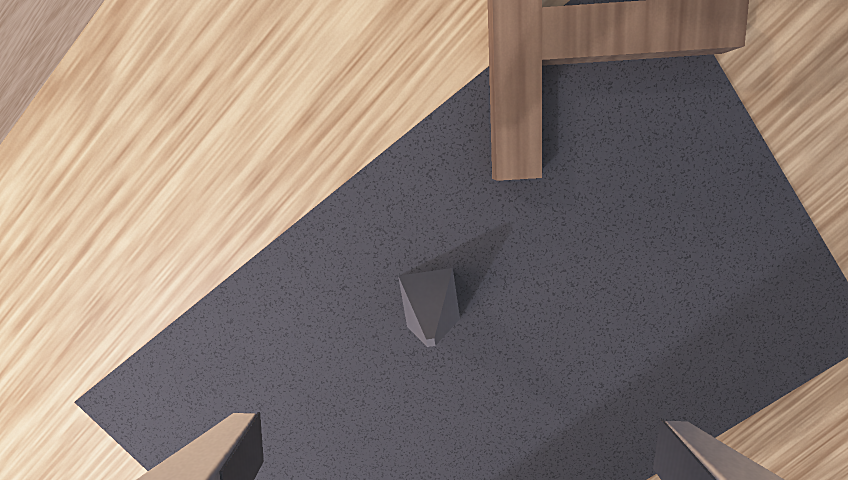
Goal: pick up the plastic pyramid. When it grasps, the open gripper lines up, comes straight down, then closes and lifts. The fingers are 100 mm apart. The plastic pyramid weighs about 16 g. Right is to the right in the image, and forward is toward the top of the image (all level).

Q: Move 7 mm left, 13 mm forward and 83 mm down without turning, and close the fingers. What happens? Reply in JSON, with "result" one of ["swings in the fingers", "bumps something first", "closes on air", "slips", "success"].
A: {"result": "closes on air"}
